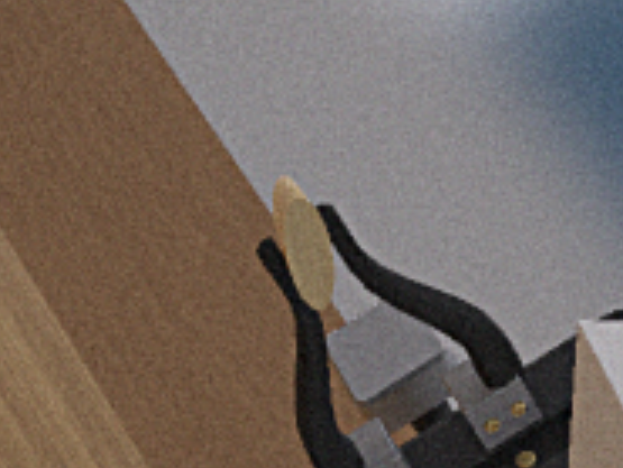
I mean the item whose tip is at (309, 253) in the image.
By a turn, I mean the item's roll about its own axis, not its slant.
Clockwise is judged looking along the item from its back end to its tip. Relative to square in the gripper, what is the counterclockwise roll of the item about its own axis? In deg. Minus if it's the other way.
21

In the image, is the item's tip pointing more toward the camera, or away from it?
toward

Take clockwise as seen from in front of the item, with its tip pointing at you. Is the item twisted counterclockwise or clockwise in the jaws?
clockwise
